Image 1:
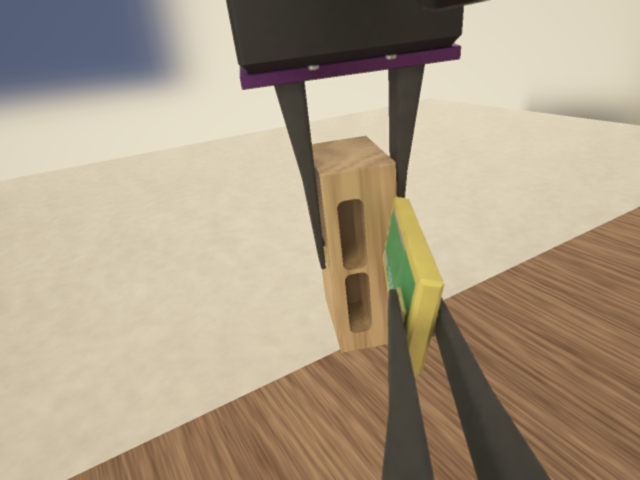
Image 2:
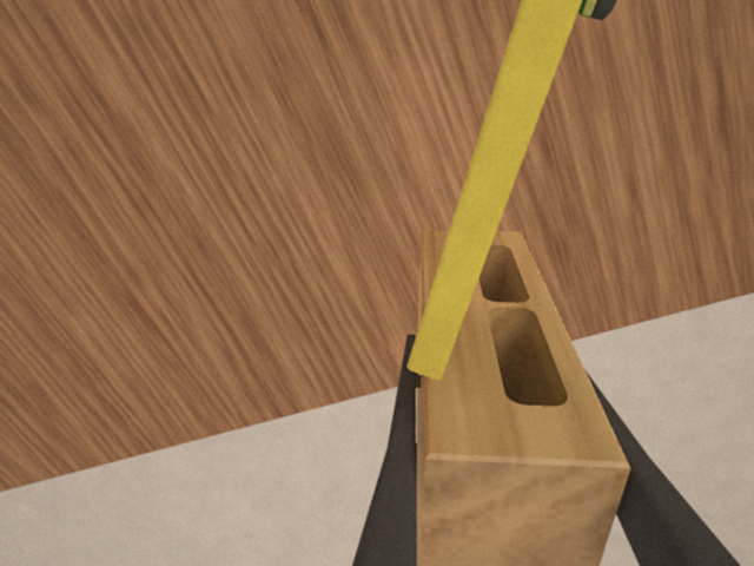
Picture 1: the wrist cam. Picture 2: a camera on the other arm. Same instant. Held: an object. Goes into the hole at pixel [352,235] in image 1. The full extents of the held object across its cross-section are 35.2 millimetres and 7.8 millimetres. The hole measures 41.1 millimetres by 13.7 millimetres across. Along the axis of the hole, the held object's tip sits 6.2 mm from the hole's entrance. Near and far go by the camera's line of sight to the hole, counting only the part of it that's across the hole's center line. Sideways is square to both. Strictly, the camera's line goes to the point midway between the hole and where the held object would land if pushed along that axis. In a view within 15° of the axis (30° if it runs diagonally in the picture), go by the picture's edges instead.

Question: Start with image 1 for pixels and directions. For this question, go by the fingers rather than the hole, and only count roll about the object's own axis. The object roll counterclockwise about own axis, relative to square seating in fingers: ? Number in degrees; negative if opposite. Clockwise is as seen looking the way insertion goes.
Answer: -7
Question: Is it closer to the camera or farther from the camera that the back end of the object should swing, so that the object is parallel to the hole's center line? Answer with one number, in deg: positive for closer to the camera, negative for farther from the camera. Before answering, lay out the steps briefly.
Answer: Tip at [395, 229]
50 mm back along its center line: [406, 271]
If it were straight, that would be at [431, 279]
The difference has a component of 17.4 px closer to the camera
At about 1.97 px/mm, that's 17.4 / 1.97 = 8.8 mm
Its back end leans asin(8.8 / 50) = 10° that way, so its tip points farther from the camera
So: -10
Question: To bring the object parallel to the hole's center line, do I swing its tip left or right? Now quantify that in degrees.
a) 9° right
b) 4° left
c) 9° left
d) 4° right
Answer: c
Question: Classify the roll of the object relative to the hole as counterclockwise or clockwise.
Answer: clockwise
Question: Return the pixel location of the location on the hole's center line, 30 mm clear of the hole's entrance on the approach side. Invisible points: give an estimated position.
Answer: [366, 263]
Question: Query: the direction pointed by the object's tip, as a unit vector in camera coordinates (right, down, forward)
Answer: [0.07, -0.37, 0.93]
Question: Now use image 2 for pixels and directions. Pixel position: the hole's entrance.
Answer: [522, 349]
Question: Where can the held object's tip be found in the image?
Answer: [438, 332]
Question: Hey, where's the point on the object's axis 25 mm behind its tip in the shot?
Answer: [468, 245]
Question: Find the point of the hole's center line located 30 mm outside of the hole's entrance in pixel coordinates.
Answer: [539, 239]
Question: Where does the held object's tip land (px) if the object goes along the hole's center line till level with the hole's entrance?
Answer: [437, 353]
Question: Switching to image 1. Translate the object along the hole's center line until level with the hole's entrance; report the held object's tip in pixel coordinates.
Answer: [391, 224]
